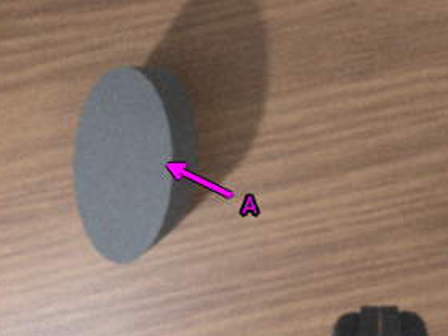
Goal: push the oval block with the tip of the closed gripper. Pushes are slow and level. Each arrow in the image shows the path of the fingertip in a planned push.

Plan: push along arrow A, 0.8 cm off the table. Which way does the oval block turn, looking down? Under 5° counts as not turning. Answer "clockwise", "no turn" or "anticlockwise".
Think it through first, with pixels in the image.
The push goes from [229, 194] to [169, 165].
In the image, it goes mostly left.
The center of mass is at [139, 162]. Projected to the push's height, it's at [148, 158].
The push's line passes through the center of mass.
Pushing left, through the center of mass, slides it with almost no turn.
Answer: no turn
